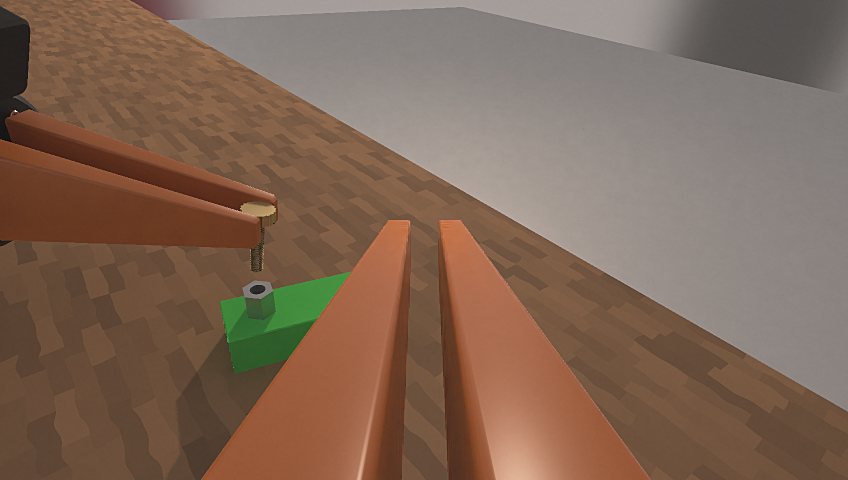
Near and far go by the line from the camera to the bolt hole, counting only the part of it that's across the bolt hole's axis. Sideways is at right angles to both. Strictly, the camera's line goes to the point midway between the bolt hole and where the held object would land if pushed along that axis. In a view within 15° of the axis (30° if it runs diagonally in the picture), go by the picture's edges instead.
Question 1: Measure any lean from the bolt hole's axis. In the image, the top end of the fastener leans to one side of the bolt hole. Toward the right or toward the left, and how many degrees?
Toward the right, 8°
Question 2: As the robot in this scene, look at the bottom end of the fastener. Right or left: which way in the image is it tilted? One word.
left
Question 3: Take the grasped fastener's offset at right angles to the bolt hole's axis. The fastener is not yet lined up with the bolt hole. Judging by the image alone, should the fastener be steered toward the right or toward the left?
Toward the left
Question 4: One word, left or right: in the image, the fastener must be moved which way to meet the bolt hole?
left
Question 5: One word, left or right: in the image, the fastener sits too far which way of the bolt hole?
right
